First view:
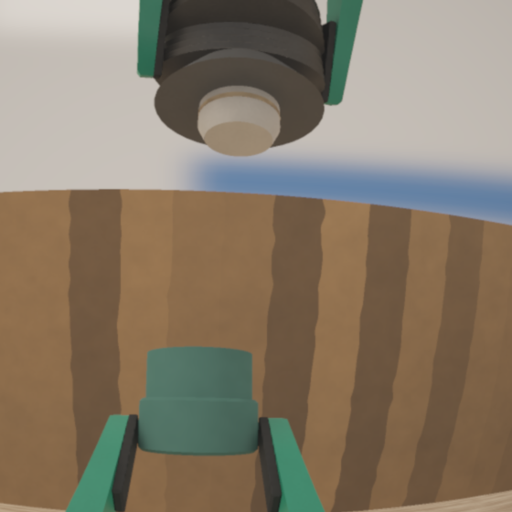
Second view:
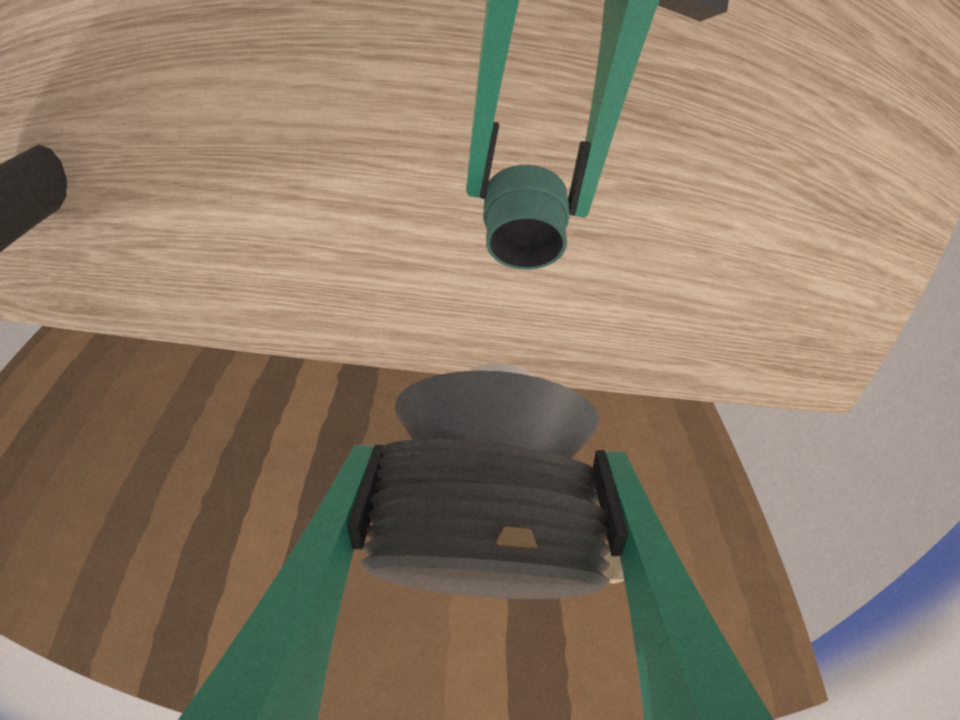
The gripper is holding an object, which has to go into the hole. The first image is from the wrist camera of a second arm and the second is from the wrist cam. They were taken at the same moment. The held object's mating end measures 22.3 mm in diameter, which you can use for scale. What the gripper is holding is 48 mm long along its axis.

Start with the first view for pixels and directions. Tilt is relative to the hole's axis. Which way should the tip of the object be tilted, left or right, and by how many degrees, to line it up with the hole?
Right, 3 degrees
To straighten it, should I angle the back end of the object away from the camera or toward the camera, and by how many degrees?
Away from the camera, 4 degrees
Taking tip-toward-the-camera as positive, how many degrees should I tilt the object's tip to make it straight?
4 degrees
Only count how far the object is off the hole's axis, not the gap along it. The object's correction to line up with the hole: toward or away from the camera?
Away
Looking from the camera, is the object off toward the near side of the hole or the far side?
Near side
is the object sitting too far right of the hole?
yes
